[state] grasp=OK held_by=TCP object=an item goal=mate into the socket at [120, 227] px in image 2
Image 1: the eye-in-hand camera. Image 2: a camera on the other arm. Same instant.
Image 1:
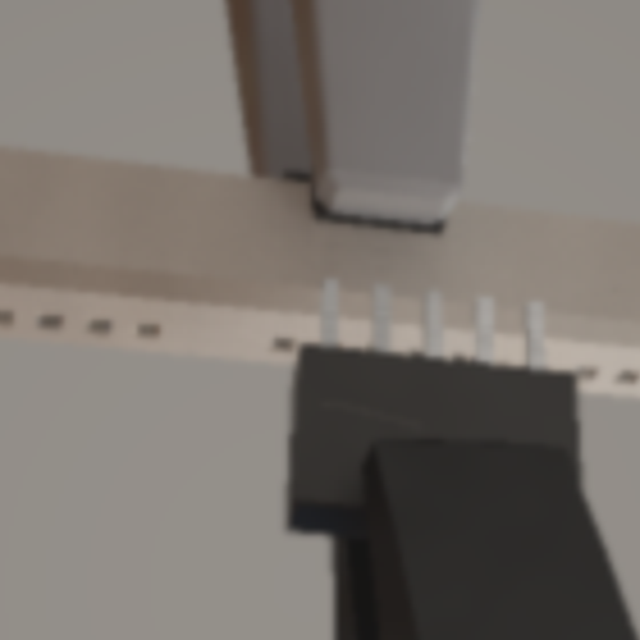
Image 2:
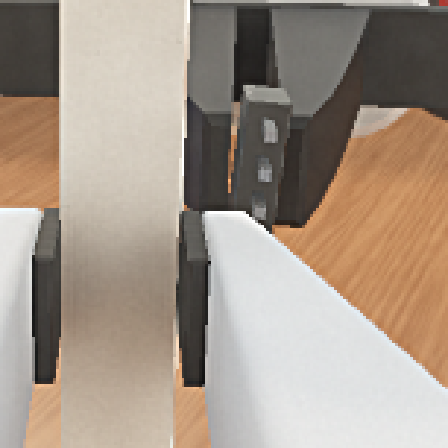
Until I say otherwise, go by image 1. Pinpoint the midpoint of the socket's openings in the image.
x=372, y=353
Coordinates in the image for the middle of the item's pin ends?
x=432, y=295
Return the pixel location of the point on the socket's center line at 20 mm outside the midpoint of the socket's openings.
x=383, y=513
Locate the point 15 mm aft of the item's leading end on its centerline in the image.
x=433, y=426
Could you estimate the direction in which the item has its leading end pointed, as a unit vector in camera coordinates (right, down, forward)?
[0.03, -0.90, 0.43]
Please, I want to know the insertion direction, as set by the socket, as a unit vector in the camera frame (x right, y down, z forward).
[-0.03, -0.90, 0.43]
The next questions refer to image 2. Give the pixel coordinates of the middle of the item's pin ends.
x=259, y=212
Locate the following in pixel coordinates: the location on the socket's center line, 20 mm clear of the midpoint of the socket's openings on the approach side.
x=133, y=183
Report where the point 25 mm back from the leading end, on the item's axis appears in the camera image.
x=252, y=173
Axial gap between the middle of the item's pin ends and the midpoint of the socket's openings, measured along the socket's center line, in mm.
5 mm
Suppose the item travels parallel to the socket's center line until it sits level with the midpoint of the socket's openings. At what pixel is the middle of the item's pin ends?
x=260, y=225
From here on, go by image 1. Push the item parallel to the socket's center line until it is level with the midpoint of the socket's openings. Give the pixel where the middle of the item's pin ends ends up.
x=429, y=254
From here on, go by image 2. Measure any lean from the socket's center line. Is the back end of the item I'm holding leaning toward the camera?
No.
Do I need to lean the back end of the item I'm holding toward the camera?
Yes.
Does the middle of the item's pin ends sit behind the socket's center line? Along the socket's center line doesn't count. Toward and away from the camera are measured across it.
No
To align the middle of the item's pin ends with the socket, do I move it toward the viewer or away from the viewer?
Away
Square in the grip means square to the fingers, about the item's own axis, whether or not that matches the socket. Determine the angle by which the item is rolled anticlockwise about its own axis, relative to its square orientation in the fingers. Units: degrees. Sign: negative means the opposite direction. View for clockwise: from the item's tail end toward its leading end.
4.4
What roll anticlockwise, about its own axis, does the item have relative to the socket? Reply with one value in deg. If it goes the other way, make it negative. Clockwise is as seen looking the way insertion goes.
4.5
